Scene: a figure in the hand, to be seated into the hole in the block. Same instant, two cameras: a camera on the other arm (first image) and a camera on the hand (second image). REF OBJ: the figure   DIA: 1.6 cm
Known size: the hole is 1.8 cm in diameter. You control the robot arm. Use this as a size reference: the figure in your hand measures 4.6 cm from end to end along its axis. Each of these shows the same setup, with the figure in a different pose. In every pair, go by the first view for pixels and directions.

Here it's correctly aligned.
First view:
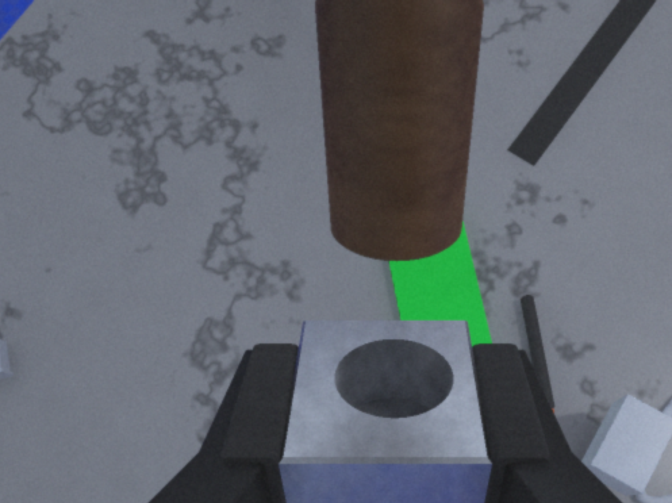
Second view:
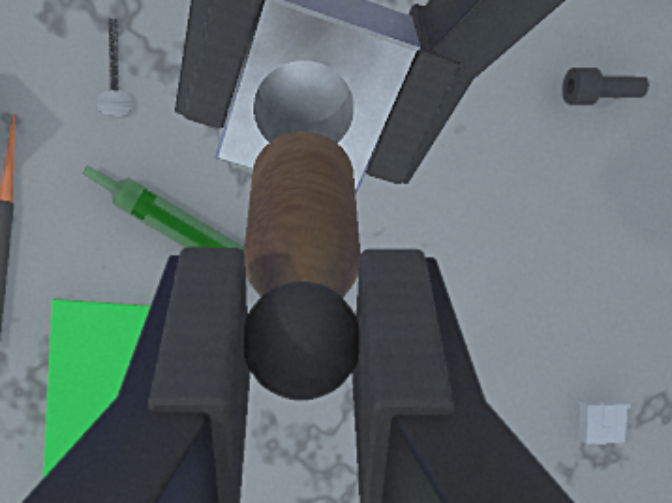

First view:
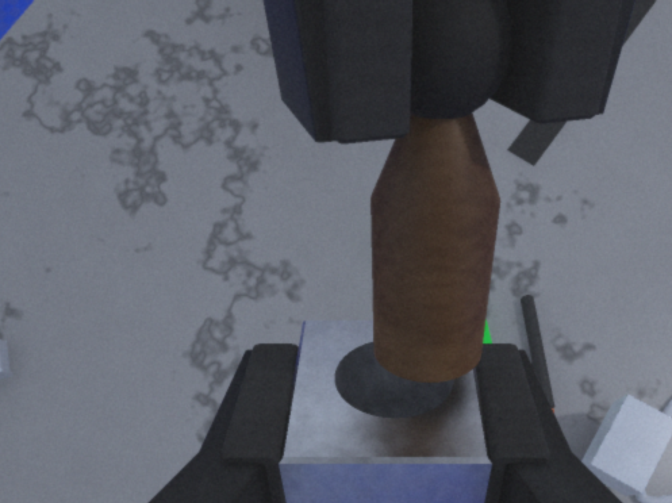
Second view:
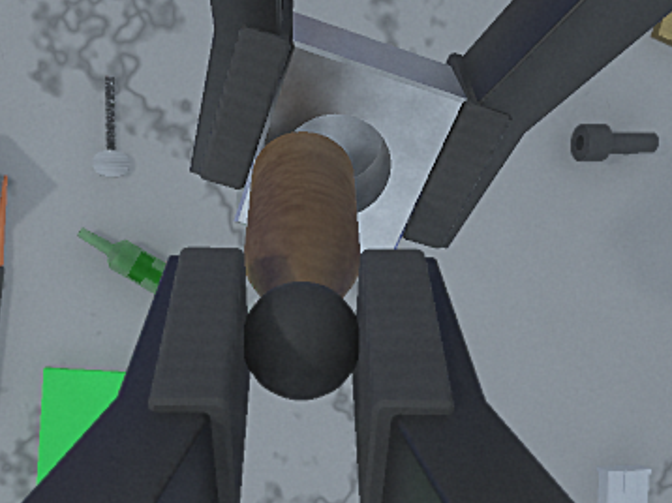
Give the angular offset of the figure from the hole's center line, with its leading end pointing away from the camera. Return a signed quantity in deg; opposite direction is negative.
-4

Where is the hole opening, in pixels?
[394, 375]

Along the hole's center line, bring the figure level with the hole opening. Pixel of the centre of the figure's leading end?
[426, 369]

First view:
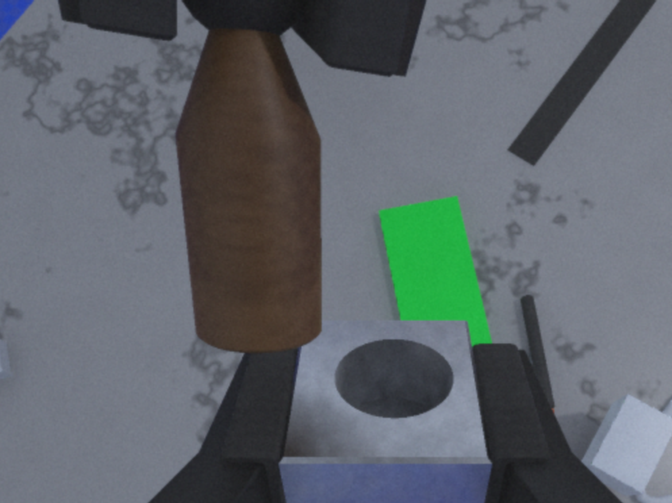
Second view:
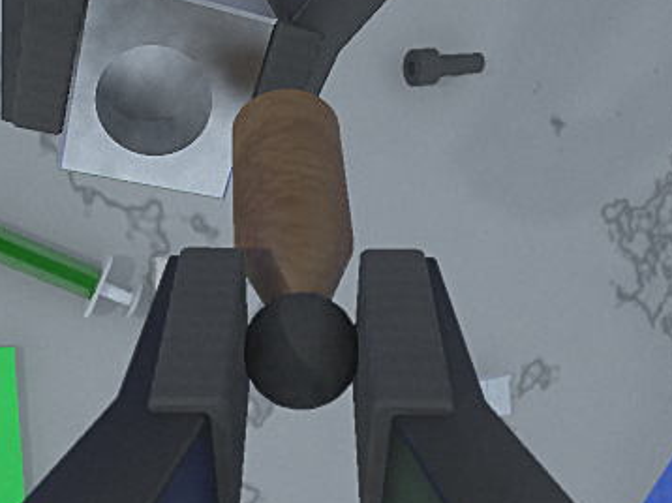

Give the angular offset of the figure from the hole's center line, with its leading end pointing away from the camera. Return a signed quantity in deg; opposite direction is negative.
-17

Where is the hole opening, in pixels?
[394, 375]

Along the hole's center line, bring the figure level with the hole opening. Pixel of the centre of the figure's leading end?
[272, 399]

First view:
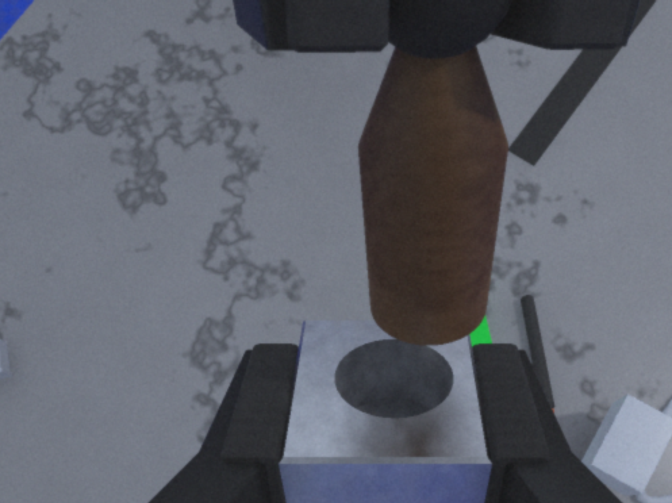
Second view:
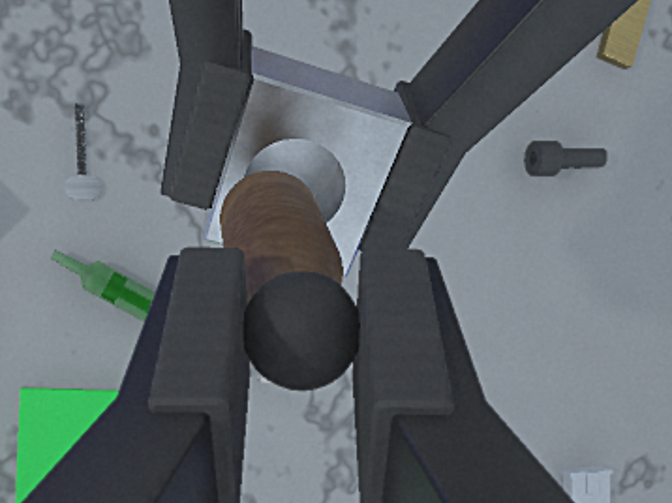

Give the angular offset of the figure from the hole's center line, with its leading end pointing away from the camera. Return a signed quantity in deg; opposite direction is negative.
8

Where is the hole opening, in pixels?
[394, 375]

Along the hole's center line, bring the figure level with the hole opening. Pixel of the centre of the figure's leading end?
[424, 371]
